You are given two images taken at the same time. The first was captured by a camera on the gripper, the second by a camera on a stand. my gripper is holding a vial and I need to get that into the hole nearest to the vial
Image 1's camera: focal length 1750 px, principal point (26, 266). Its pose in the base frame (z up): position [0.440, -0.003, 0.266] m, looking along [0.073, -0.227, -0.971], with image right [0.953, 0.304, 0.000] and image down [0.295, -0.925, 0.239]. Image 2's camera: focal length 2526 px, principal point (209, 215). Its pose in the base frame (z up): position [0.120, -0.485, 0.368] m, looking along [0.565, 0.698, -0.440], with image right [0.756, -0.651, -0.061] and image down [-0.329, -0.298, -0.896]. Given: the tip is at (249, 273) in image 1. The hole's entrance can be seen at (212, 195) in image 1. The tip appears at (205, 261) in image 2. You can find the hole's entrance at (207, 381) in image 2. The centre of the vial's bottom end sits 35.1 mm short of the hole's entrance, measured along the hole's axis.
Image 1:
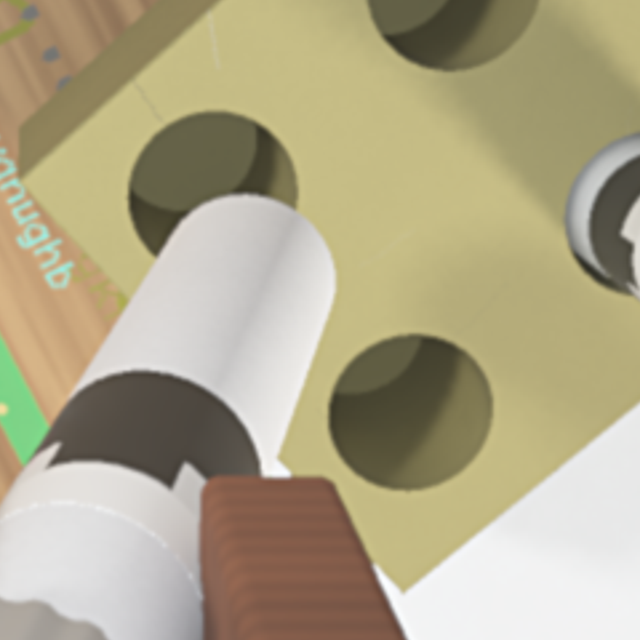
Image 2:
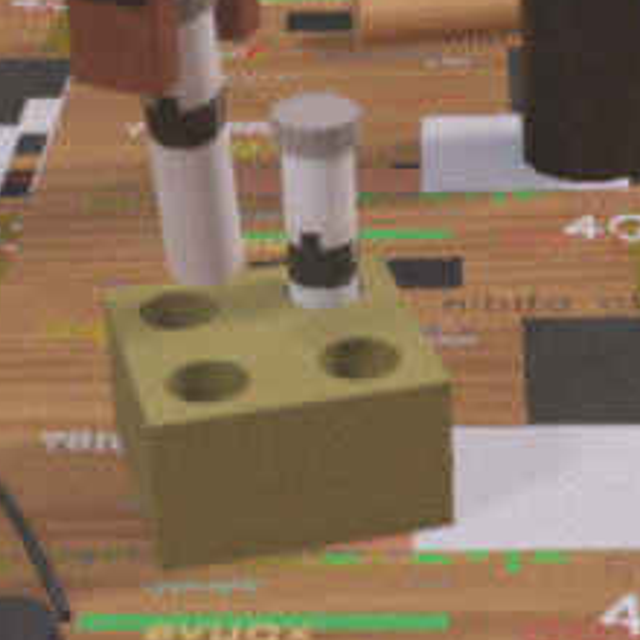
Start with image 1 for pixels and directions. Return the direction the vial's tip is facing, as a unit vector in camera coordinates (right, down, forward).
[0.29, -0.35, 0.89]

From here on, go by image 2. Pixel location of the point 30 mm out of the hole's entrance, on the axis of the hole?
(199, 279)

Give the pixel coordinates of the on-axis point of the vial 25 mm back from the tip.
(195, 191)

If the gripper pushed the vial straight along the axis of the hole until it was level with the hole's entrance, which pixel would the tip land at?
(214, 381)

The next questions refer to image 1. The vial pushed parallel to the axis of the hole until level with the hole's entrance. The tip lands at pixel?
(216, 208)

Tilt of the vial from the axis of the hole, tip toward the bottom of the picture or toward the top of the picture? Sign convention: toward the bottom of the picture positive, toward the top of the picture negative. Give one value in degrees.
-8

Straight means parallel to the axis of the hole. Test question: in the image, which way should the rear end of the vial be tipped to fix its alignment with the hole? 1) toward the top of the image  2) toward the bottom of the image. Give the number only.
1

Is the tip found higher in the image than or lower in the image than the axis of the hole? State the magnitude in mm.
2 mm lower

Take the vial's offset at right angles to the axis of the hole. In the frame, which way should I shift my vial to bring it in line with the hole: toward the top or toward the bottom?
top
